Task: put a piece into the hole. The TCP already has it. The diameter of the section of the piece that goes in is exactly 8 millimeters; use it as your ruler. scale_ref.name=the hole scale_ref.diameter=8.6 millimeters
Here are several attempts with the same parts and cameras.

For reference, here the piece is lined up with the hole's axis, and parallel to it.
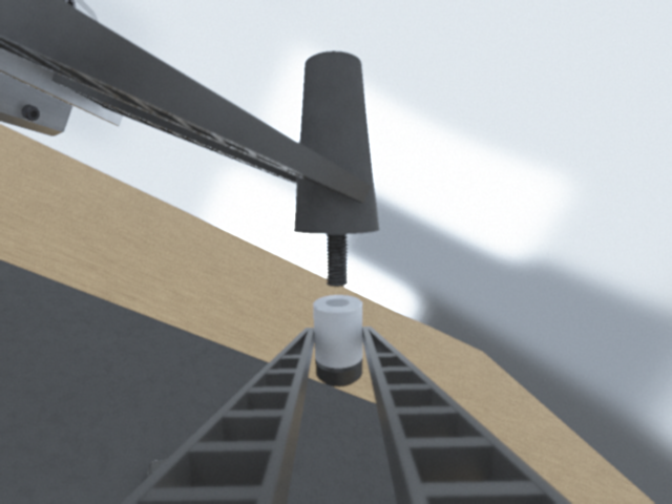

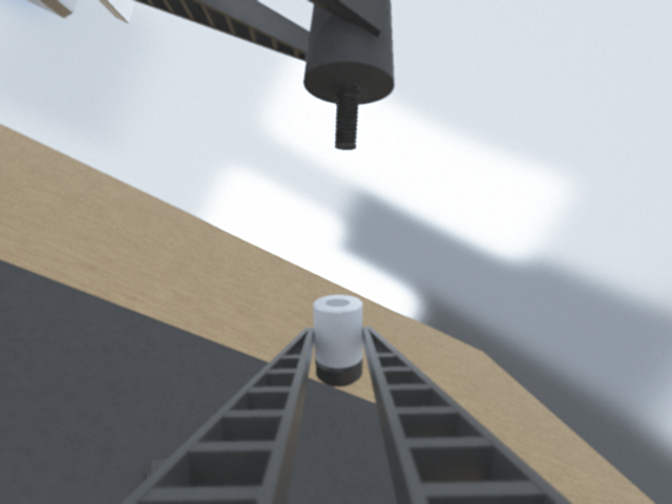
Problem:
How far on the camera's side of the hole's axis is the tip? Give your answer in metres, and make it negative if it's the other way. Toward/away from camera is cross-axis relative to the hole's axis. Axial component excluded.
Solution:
-0.0003
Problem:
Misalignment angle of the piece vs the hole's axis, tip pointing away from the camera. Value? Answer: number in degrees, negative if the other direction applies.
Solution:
-4
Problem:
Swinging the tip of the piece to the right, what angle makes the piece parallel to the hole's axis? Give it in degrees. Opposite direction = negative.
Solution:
4

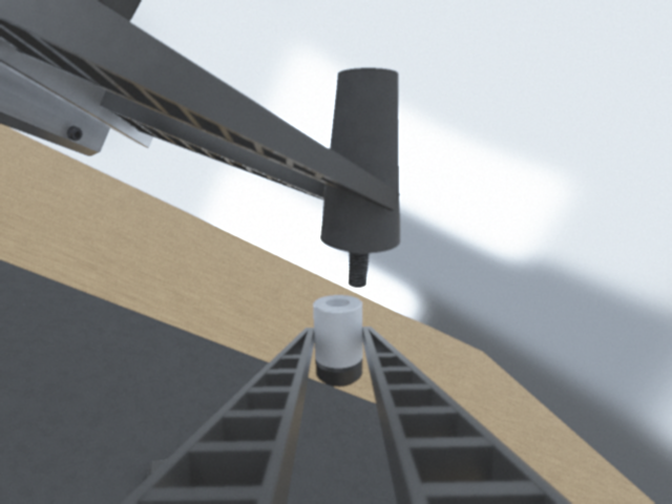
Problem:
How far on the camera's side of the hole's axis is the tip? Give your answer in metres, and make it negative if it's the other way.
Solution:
-0.0101
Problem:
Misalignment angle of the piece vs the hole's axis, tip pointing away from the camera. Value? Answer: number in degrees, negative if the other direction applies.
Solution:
13
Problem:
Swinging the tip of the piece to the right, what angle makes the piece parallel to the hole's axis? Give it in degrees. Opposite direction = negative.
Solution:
2

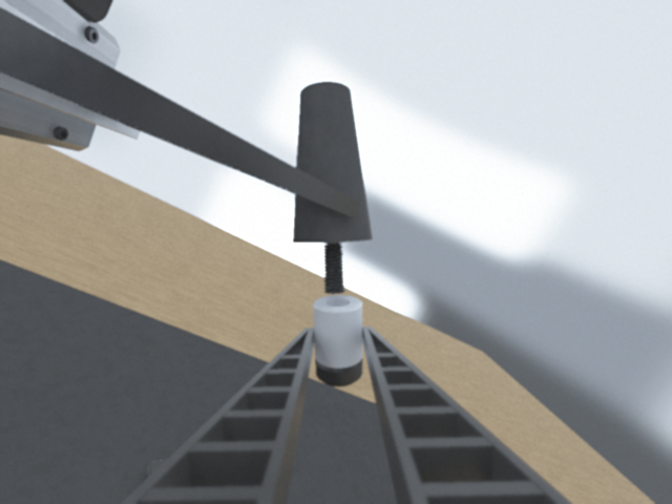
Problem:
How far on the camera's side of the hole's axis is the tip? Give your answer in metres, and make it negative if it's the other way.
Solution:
-0.0045
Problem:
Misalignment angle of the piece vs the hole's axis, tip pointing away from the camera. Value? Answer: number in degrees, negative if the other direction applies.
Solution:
-5
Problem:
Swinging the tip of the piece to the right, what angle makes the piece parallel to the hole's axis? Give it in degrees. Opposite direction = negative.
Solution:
-1

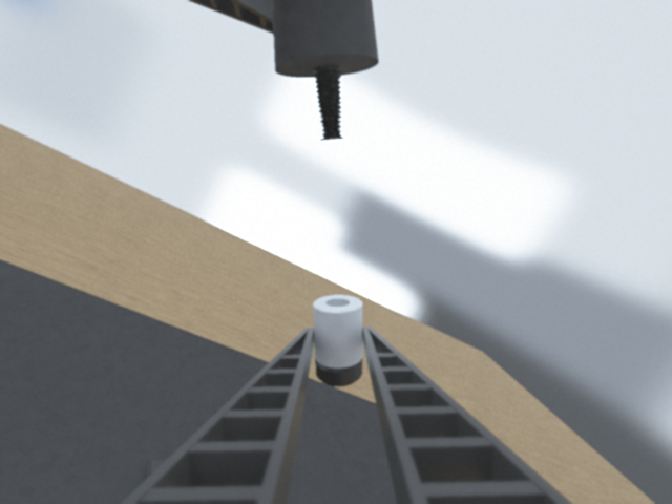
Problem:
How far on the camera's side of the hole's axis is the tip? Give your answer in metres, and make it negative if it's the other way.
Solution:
0.0049
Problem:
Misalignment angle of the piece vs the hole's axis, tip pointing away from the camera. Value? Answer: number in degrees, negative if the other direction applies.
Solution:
13
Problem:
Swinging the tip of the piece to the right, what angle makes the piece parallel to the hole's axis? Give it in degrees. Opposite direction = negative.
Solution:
-3

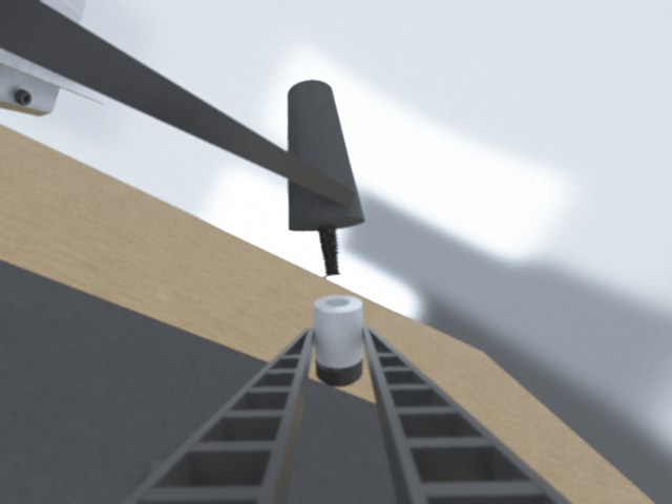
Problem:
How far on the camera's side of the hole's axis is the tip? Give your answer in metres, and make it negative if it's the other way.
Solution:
-0.0053
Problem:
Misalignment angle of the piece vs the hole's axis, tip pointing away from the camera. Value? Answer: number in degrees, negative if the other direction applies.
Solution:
-13
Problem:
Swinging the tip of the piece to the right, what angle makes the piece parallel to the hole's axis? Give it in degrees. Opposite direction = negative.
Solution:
-6

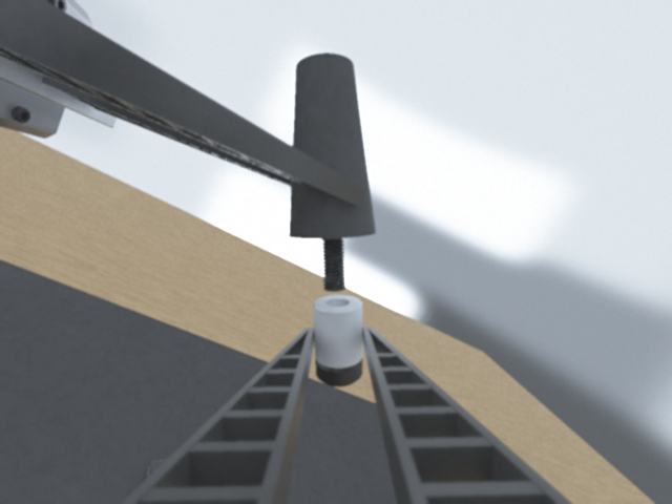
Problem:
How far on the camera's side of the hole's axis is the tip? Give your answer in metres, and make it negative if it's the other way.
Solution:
0.0019
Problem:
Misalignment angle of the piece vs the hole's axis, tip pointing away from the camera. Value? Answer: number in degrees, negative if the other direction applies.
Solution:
-1
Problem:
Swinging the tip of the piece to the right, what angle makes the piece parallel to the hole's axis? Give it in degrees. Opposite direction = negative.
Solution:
-1

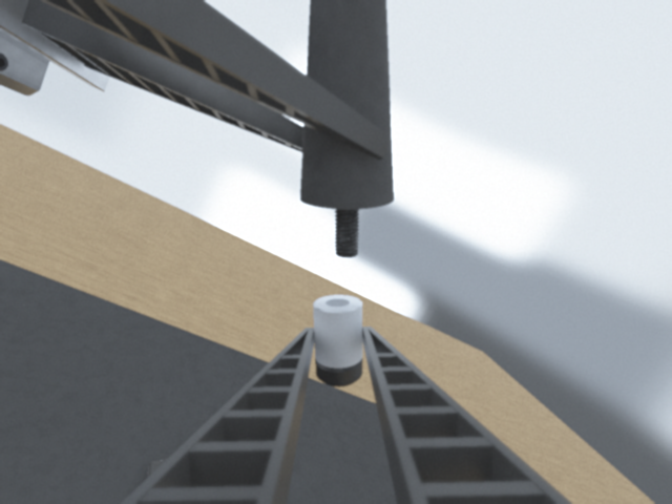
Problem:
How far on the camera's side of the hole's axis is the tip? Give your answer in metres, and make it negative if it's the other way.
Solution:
0.0028
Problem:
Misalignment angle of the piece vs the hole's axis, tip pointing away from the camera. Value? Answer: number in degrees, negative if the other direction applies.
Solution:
13
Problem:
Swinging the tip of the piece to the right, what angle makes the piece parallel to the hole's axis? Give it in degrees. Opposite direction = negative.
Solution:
1
